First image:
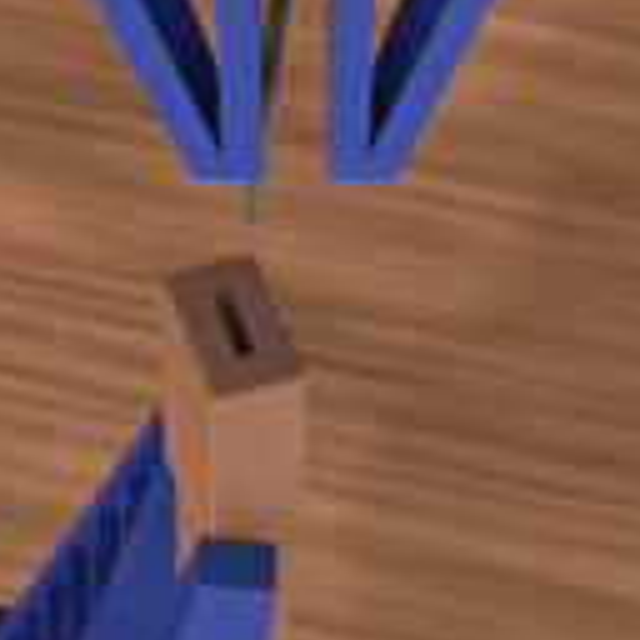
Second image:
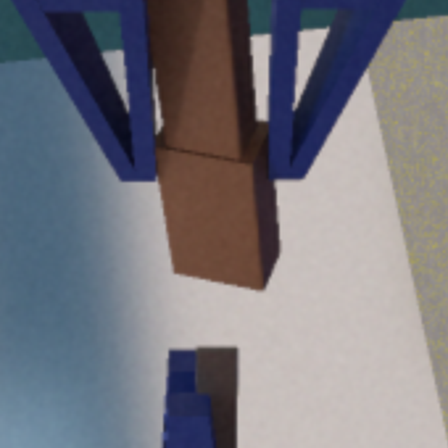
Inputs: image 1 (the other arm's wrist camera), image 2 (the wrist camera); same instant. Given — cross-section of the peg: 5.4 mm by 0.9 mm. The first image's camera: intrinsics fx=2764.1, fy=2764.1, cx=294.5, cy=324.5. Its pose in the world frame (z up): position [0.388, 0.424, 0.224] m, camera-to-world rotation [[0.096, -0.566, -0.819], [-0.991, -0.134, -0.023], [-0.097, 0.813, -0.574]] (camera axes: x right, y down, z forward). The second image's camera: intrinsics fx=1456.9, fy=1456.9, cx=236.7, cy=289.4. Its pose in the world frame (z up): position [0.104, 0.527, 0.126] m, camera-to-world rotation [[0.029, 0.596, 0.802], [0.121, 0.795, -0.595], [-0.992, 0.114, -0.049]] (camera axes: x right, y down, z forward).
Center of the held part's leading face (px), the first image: (233, 324)
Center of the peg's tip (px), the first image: (252, 189)
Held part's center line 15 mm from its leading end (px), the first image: (231, 452)
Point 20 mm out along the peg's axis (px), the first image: (228, 362)
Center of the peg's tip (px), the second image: (216, 348)
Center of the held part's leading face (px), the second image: (227, 263)
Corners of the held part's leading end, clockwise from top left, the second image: (191, 233), (282, 251), (264, 293), (171, 274)
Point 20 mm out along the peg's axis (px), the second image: (215, 249)
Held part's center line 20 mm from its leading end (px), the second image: (212, 137)
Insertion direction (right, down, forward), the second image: [0.00, 0.60, 0.80]
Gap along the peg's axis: 17.2 mm
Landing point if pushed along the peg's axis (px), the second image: (227, 347)
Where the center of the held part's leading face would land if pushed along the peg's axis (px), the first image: (253, 172)
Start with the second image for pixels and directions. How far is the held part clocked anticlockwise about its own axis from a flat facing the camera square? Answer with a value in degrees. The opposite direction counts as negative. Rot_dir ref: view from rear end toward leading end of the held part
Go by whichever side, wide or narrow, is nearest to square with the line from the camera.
-24
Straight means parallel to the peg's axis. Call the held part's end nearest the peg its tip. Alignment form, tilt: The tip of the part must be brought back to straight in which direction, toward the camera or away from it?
The tip must be brought back 4° away from the camera.
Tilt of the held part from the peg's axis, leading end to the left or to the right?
Right
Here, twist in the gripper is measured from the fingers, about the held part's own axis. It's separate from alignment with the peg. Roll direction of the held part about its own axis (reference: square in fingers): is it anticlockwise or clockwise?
Clockwise
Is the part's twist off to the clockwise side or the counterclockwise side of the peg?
clockwise
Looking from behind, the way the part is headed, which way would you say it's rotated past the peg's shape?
Clockwise.
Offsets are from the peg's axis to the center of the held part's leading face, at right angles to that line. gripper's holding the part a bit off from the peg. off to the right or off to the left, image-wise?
to the right
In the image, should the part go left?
Yes
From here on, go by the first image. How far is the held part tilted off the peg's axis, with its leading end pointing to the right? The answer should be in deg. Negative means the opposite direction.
-4
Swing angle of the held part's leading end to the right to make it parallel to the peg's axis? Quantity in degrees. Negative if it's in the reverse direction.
4
